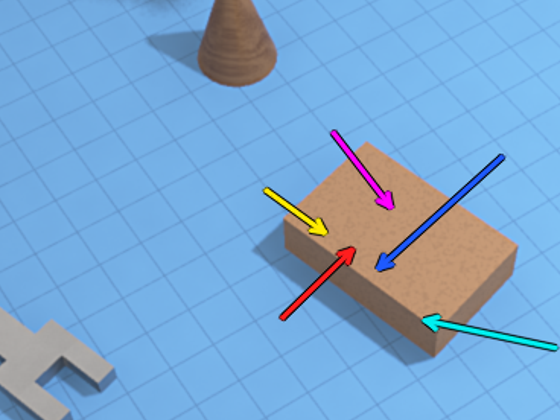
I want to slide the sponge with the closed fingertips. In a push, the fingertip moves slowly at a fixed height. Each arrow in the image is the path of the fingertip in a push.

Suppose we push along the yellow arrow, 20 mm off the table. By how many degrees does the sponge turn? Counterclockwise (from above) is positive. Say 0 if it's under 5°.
16
